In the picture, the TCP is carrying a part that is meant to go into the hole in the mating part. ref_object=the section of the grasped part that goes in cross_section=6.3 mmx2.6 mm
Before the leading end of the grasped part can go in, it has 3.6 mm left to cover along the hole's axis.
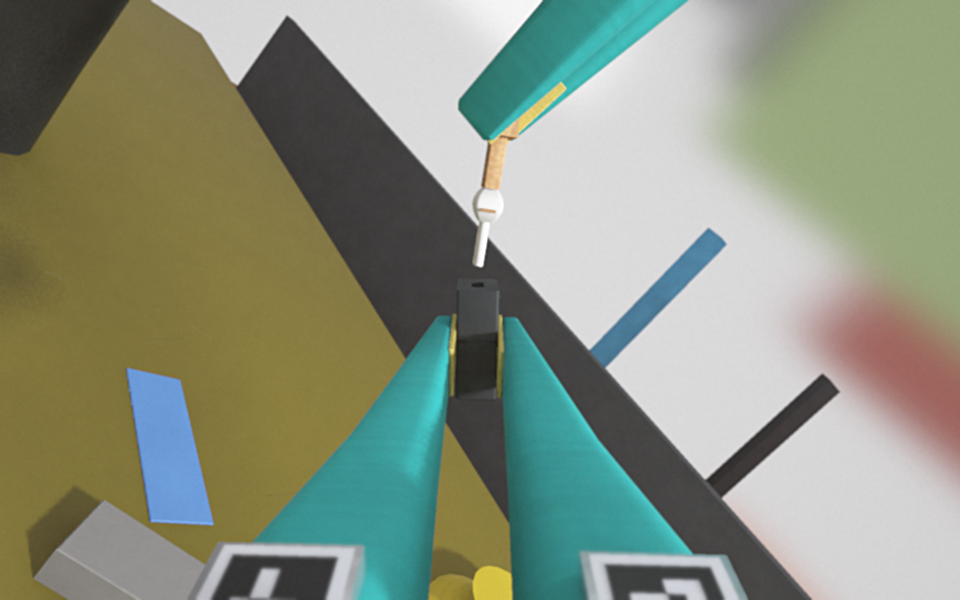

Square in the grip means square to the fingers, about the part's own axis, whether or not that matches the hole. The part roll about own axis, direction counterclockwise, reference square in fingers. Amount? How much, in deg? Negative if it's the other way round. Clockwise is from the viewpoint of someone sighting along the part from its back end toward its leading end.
+18
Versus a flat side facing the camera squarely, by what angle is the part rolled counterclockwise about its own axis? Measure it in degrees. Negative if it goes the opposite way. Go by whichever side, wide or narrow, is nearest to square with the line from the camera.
+5
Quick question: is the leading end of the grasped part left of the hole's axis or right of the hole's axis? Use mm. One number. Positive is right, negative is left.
-0.2
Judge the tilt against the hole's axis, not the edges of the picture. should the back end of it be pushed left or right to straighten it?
left
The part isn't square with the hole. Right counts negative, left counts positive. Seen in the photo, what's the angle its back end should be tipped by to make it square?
8°
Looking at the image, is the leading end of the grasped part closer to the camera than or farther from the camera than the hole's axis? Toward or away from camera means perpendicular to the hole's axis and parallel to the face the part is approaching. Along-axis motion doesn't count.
farther
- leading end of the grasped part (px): (477, 264)
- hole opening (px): (477, 284)
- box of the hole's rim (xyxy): [471, 281, 484, 287]
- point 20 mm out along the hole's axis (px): (479, 211)
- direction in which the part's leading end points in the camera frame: [-0.16, 0.97, 0.19]
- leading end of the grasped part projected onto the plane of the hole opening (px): (477, 276)
